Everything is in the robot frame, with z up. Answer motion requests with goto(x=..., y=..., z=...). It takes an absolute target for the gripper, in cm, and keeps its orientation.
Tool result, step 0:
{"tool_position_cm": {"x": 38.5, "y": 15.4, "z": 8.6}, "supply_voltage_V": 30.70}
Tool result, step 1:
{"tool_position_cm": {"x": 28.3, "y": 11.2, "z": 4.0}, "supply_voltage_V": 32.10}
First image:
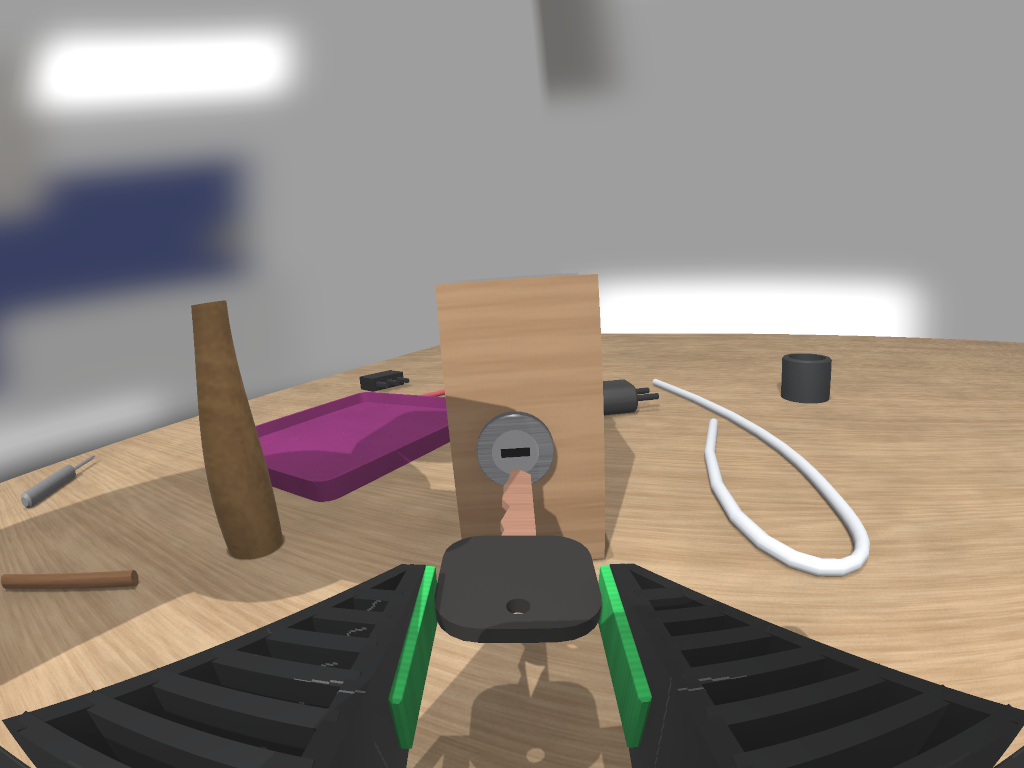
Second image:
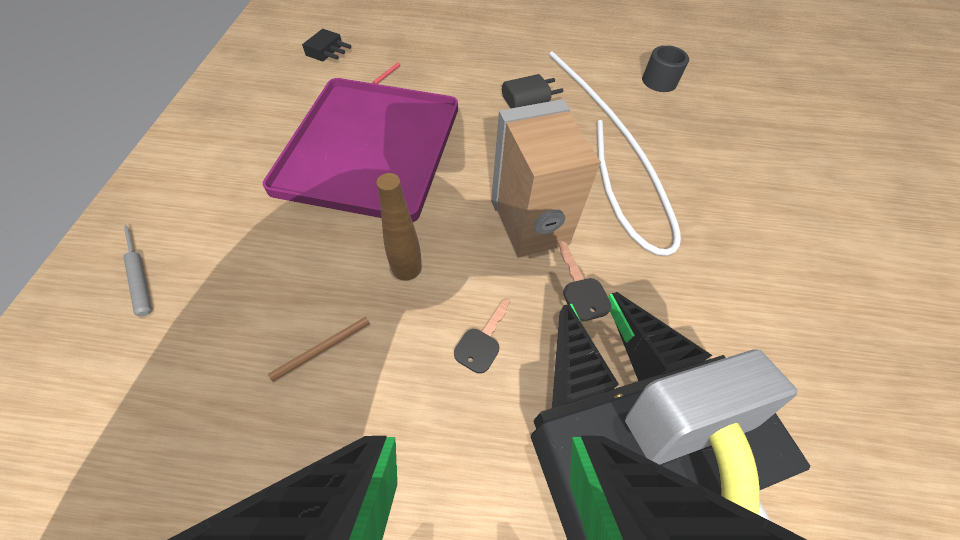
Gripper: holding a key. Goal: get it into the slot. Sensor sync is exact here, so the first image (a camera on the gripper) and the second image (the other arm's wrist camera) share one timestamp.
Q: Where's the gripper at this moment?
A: {"x": 28.3, "y": 11.2, "z": 4.0}
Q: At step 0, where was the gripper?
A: {"x": 38.5, "y": 15.4, "z": 8.6}
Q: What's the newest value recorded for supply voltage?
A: 32.10 V
